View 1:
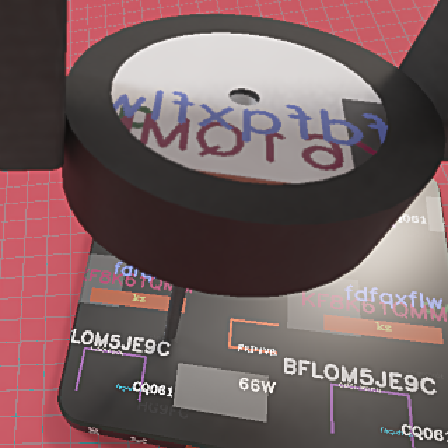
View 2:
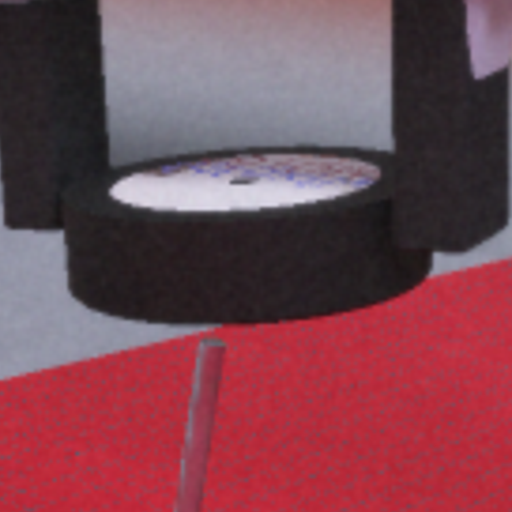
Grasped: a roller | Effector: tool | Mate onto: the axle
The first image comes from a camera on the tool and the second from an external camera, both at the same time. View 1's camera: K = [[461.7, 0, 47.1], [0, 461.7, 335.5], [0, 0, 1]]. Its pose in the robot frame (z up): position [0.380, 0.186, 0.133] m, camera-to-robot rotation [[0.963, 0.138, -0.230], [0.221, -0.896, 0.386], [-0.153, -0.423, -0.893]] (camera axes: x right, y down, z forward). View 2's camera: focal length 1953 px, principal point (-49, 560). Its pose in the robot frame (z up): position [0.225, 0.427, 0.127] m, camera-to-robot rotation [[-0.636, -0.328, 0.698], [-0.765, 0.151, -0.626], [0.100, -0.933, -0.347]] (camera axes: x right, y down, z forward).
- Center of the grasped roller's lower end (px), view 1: (215, 179)
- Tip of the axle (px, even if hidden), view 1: (201, 177)
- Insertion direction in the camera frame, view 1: [0.15, 0.42, 0.89]
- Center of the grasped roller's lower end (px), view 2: (248, 279)
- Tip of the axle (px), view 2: (213, 338)
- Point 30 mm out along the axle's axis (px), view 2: (250, 95)
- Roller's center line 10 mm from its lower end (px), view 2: (244, 200)
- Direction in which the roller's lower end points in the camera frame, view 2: [0.09, 0.93, 0.37]
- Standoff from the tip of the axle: 0.68 cm
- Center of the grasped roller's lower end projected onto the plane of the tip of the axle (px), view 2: (239, 331)
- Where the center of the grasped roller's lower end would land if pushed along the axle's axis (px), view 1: (207, 209)

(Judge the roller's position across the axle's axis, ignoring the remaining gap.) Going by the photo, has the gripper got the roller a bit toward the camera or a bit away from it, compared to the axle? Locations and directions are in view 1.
A bit toward the camera, 6.6 mm.

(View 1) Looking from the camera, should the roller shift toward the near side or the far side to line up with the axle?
Far side

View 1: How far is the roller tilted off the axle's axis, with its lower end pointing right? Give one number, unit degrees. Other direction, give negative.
-6

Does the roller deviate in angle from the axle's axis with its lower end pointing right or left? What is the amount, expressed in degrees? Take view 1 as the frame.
6° left

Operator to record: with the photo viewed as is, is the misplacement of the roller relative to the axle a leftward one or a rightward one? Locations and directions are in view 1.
Rightward

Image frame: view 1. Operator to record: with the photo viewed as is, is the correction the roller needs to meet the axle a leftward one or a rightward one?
Leftward

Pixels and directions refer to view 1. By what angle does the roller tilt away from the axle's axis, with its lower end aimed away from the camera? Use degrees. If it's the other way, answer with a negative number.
-10
